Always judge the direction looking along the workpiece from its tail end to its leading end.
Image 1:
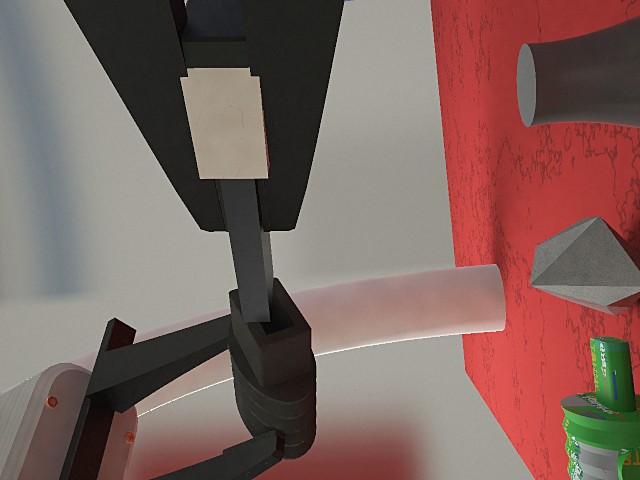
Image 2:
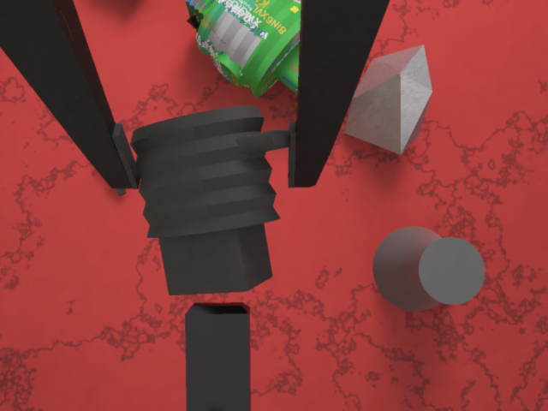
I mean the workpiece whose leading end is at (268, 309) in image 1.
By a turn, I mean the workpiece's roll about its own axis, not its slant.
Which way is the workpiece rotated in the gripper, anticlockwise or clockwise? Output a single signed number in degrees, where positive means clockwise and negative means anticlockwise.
+26
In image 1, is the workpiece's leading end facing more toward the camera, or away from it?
toward
